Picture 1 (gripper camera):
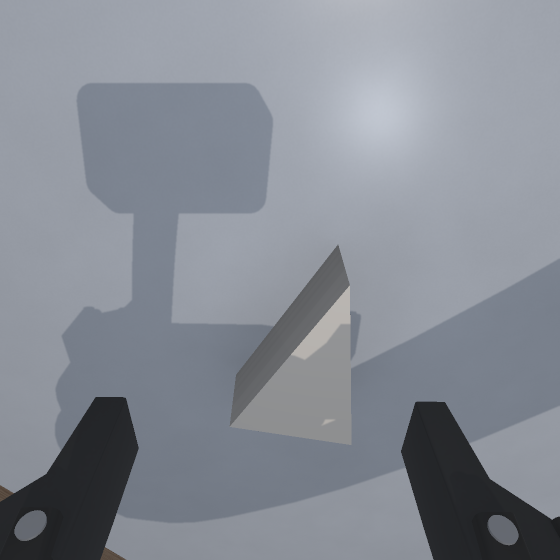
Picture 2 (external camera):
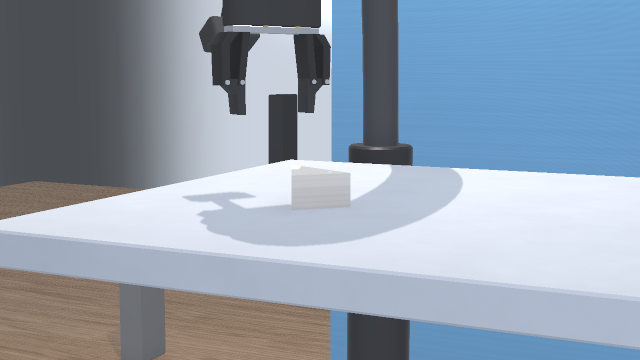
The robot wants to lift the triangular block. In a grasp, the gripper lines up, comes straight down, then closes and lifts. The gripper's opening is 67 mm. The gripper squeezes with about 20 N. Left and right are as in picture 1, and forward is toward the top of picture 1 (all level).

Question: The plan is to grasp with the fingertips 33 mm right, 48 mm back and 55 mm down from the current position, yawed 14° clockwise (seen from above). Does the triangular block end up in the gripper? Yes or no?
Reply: No
